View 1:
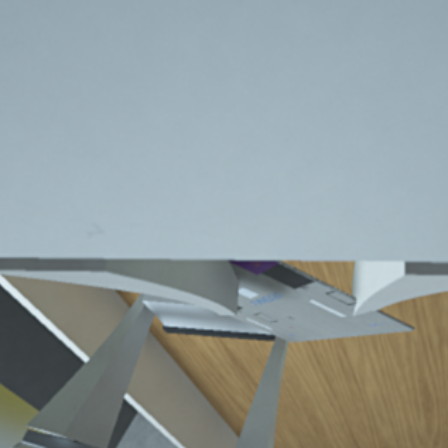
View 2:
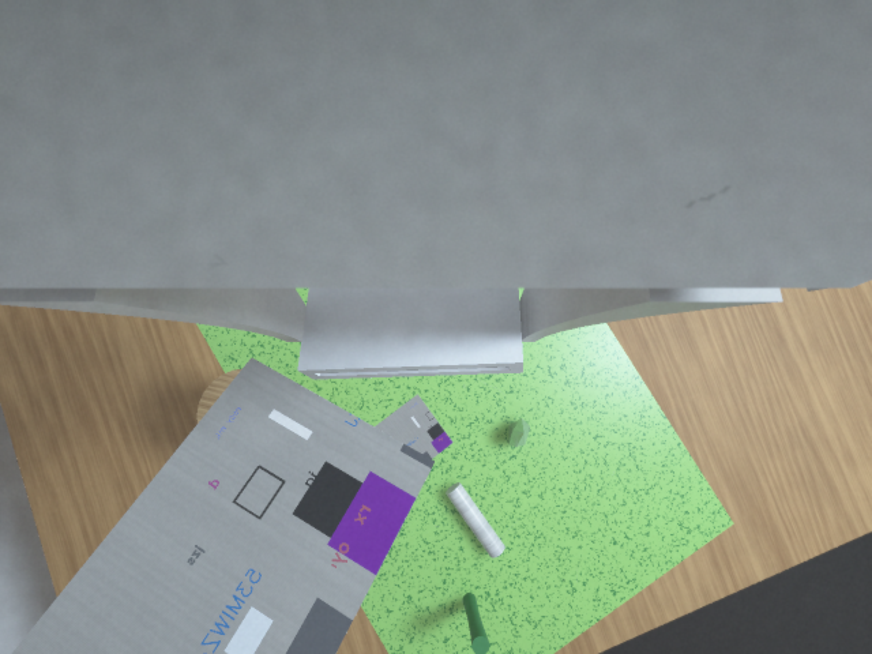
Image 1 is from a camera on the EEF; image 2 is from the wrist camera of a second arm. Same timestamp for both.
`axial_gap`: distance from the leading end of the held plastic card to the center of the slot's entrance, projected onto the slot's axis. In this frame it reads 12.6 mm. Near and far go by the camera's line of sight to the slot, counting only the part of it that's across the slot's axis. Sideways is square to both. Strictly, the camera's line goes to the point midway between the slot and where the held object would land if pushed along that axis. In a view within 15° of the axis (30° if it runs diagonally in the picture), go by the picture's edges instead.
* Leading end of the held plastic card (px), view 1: (235, 317)
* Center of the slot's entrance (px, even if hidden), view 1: (213, 295)
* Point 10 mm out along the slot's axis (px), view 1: (209, 287)
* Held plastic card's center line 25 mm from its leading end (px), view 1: (254, 311)
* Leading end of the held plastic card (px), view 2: (340, 407)
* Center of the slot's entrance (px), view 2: (409, 371)
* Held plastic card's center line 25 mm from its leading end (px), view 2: (277, 502)
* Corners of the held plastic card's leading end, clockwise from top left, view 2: (256, 359), (430, 458), (430, 458), (257, 360)
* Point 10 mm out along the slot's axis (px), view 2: (408, 406)
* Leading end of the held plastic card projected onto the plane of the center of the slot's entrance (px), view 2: (344, 359)
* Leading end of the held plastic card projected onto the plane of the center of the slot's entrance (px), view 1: (240, 327)
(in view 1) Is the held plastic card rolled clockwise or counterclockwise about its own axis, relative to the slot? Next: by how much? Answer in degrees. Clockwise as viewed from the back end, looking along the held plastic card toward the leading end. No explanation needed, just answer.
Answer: 12.8° clockwise
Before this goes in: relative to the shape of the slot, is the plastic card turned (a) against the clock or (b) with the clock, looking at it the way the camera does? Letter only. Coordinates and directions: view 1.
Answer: b
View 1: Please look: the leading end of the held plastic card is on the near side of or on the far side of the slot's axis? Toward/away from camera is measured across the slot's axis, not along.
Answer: Near side
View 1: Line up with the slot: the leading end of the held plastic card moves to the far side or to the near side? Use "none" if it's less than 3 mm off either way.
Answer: Far side
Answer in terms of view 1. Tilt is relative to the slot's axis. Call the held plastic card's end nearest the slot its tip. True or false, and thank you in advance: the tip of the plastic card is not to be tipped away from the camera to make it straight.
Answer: True
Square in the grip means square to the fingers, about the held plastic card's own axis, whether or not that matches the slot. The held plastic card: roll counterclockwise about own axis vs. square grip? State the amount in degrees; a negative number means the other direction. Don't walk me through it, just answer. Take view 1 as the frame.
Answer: -19.8
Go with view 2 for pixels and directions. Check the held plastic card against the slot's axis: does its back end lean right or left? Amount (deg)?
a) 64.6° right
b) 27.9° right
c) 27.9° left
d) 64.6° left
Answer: c
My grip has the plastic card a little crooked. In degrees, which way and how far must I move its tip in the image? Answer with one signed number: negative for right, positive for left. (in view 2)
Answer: 27.9°
